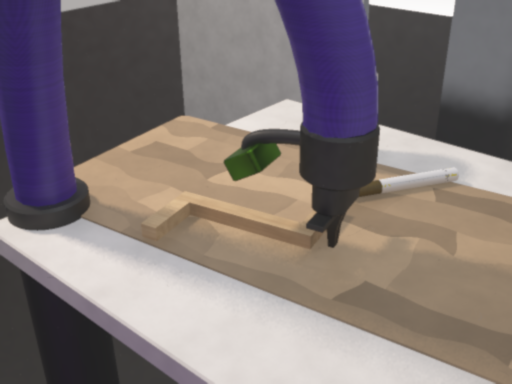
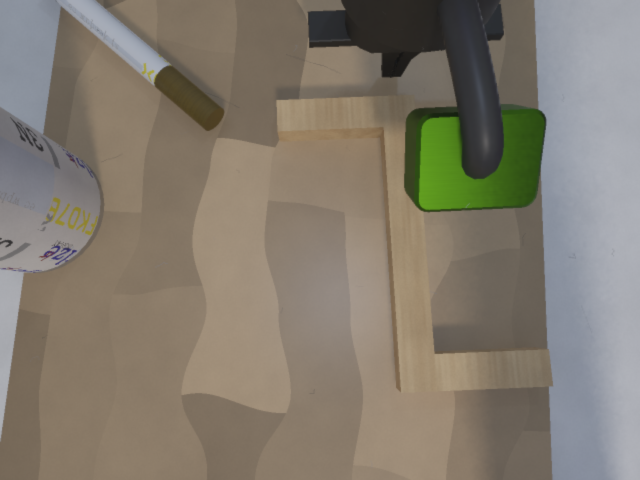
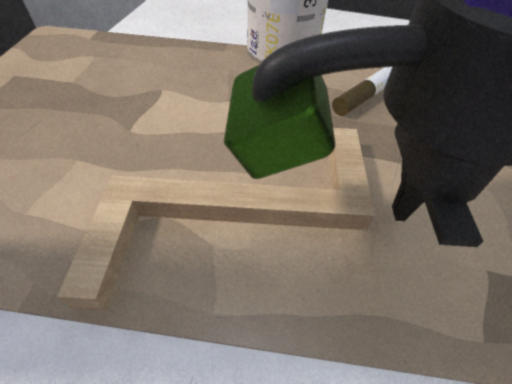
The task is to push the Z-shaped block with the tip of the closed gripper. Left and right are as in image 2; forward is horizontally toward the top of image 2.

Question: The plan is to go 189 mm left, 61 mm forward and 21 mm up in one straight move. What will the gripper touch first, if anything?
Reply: Nothing
